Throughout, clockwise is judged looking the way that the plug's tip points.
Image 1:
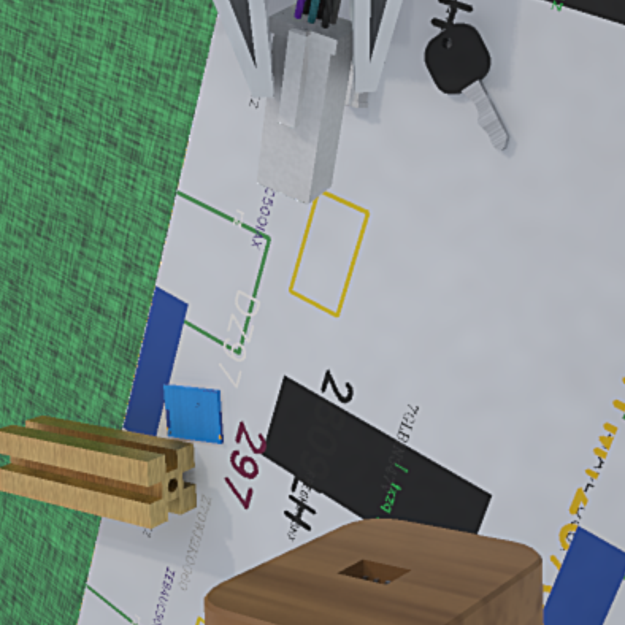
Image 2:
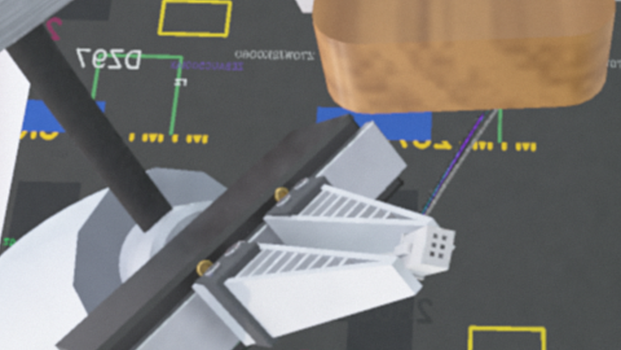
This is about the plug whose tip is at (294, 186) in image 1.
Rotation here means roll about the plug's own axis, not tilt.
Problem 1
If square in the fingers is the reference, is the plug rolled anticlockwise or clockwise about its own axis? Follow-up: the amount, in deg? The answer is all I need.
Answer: 31.6° clockwise
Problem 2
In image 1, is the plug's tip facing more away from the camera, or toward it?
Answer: away
